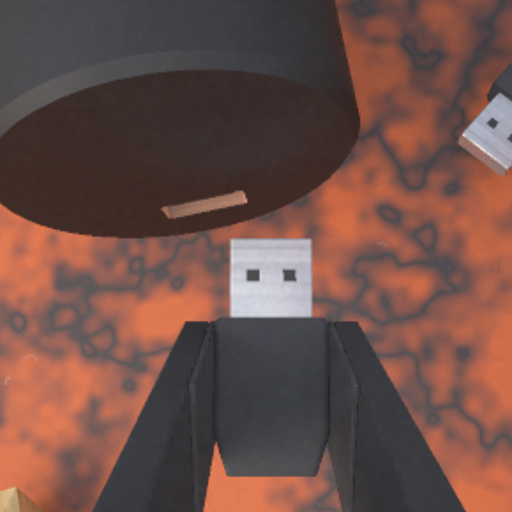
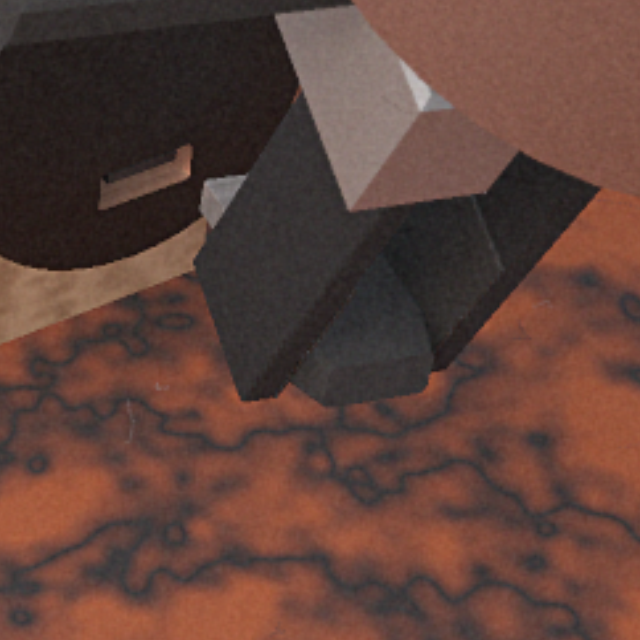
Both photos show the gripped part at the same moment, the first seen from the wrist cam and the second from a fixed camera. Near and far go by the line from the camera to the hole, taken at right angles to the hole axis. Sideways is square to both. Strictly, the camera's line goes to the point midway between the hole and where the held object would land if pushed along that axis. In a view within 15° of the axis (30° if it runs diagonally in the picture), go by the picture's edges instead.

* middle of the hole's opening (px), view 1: [205, 205]
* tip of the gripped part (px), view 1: [271, 241]
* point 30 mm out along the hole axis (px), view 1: [237, 397]
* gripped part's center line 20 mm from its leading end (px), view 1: [271, 374]
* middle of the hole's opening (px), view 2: [145, 177]
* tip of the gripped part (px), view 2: [247, 187]
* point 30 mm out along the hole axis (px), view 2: [292, 328]
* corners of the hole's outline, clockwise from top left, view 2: [100, 176], [192, 143], [189, 177], [99, 211]
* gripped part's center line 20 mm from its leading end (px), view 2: [321, 296]
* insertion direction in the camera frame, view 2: [-0.46, -0.49, 0.74]
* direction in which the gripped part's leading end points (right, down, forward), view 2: [-0.29, -0.53, 0.79]
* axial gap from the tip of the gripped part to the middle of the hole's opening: 8.0 mm
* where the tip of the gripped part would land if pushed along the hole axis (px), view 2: [209, 150]
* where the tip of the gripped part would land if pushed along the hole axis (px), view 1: [261, 191]

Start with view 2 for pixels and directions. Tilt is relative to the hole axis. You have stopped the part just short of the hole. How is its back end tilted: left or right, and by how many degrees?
Left, 8°

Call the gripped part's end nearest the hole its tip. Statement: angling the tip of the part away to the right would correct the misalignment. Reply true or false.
false

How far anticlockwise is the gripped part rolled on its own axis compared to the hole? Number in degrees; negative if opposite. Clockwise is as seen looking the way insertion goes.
-6

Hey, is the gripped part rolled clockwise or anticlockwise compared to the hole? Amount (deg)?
6 deg clockwise

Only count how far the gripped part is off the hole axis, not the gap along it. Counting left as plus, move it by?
7.7 mm
